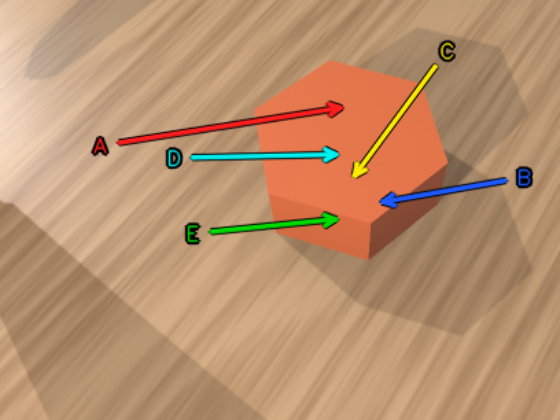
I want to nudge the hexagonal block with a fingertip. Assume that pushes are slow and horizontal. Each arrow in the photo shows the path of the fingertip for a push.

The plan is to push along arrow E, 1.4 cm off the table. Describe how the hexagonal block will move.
It slides, and turns counterclockwise by about 30° (seen from above).

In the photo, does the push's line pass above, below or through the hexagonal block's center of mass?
Below it

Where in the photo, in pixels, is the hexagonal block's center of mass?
(348, 158)
